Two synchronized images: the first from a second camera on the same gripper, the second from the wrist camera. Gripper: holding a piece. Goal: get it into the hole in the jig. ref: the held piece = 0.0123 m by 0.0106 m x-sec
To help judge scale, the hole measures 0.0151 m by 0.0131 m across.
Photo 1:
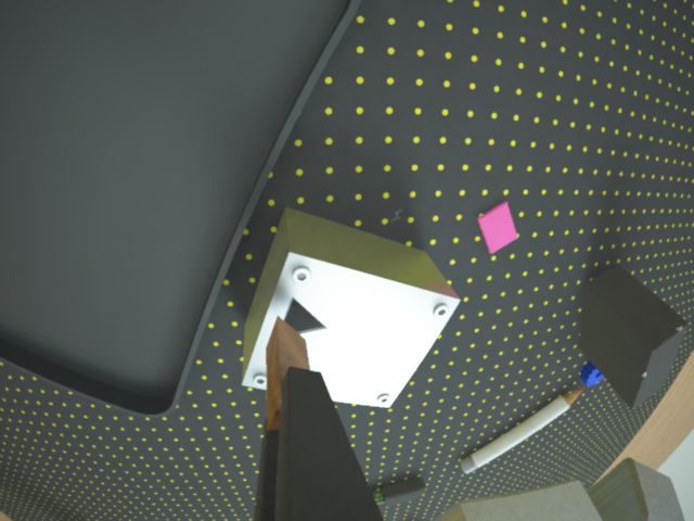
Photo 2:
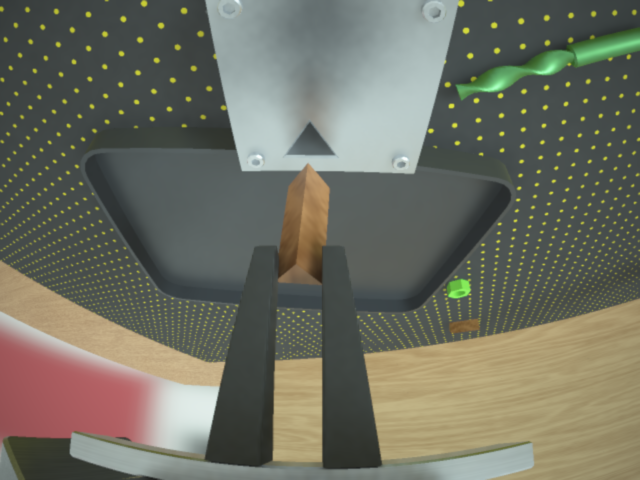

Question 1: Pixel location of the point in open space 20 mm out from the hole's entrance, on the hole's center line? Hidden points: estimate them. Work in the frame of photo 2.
(307, 198)
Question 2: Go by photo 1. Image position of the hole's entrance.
(299, 322)
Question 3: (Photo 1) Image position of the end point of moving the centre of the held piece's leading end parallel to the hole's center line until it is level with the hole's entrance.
(282, 317)
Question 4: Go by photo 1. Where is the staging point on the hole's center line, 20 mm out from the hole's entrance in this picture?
(304, 367)
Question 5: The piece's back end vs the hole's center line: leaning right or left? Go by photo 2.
left
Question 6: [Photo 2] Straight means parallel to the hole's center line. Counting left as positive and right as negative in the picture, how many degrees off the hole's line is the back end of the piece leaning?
3°
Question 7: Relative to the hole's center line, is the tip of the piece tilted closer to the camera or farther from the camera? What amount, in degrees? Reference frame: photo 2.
closer, 1°
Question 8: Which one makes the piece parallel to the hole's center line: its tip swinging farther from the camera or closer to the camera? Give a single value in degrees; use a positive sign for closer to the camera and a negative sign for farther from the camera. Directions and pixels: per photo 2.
-1
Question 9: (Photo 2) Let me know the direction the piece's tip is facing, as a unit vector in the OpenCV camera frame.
[0.07, -0.85, 0.52]
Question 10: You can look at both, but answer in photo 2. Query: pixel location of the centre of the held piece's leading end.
(308, 179)
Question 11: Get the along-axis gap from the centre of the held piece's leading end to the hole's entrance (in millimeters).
8 mm
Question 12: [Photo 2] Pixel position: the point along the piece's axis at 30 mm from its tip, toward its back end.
(298, 272)
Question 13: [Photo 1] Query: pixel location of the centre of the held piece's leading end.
(283, 334)
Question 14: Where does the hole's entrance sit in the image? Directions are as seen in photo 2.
(310, 146)
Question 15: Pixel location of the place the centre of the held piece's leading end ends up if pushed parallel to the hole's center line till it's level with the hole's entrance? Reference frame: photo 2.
(309, 159)
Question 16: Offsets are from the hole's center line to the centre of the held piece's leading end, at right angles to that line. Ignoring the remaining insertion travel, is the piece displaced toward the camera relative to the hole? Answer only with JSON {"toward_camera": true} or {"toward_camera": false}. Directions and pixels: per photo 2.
{"toward_camera": false}
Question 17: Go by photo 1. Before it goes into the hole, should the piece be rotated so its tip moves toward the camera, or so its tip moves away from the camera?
It should be rotated so its tip moves toward the camera.
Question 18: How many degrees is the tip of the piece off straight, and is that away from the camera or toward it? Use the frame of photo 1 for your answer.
3°, away from the camera
